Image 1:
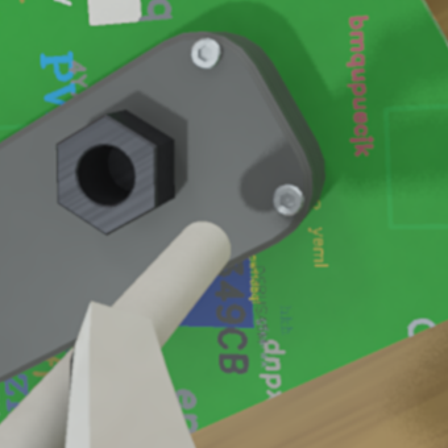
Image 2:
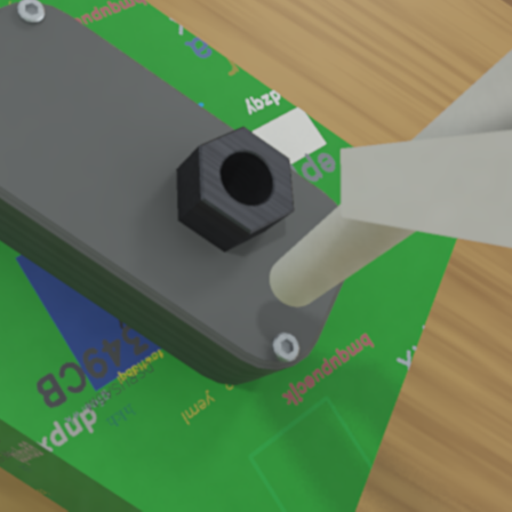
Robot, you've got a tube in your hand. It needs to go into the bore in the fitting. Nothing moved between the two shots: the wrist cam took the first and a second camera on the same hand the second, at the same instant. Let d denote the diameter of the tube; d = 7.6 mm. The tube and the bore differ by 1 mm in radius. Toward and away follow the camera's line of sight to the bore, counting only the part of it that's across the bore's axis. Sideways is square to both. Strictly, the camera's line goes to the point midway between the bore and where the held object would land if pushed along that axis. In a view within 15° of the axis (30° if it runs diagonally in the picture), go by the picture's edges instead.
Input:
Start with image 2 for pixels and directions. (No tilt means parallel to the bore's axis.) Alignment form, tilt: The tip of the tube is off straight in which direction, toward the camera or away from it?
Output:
The tip is off straight by 9.0° away from the camera.

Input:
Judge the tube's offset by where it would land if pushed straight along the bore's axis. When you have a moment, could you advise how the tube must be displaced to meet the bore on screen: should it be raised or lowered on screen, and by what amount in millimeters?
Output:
Raised, 17.2 mm

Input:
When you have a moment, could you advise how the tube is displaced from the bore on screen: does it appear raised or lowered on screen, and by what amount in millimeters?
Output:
Lowered, 17.2 mm

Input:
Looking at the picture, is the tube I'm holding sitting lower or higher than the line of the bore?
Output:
lower

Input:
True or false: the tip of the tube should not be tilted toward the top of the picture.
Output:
False

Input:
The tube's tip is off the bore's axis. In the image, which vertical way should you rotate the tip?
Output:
Up

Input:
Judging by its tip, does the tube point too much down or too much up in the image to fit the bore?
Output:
down

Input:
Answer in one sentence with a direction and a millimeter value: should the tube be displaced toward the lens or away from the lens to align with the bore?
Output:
It should be displaced 10.3 mm away from the lens.

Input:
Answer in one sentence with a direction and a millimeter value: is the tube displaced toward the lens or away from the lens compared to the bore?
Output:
It is displaced 10.3 mm toward the lens.
